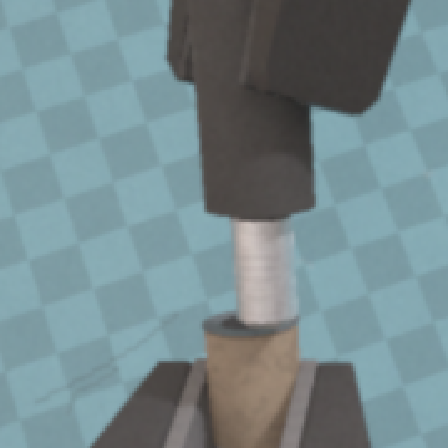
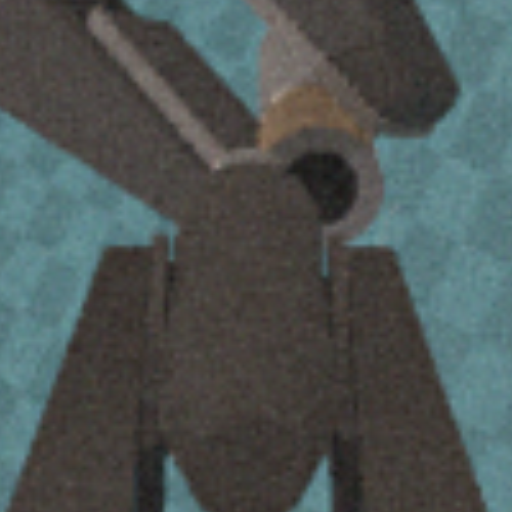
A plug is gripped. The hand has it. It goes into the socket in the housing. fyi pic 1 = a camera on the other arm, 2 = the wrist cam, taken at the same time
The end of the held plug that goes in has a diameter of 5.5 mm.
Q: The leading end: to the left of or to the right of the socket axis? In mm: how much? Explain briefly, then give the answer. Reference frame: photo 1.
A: Leading end at [268, 322], socket at [251, 321]
Gap along the axis ≈ 1.3 mm
Pushed straight in, it lands at [269, 335]
Its miss has a component of 17.1 px to the right
Scale that way ≈ 10.67 px/mm
Offset = 17.1 / 10.67 = 1.6 mm
=> 1.6 mm right
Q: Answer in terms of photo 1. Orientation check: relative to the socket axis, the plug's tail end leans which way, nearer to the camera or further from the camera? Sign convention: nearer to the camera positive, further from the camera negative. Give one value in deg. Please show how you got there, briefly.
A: If it were straight, the plug would be seen about 73° from end-on
It's seen about 73° from end-on
Its tail end leans 73 - 73 = 0°
=> 0
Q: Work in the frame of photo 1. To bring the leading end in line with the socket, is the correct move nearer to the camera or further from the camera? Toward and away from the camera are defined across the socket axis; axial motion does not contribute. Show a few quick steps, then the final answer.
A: Photo 1: leading end at [268, 322], socket at [251, 321]
Photo 2: leading end at [249, 180], socket at [320, 188]
Let g be the gap along the axis, d the offset away from photo 1's camera, and s the offset to the right in photo 1
s ≈ 1.6 mm
In photo 1 it looks -0.2 mm out along the axis: 0.96 g + 0.28 d = -0.2
In photo 2 it looks -5.1 mm across the axis (right is positive): 0.83 d - 0.56 s = -5.1
Solving: g = 1.3 mm, d = -5.1 mm
=> further
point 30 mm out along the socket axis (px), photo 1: [228, 4]
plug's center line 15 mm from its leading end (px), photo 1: [257, 163]
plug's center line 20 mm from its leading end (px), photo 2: [248, 280]
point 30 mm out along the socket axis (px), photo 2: [335, 349]
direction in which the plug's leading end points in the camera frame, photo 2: [-0.01, -0.19, 0.98]
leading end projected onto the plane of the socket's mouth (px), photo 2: [249, 174]
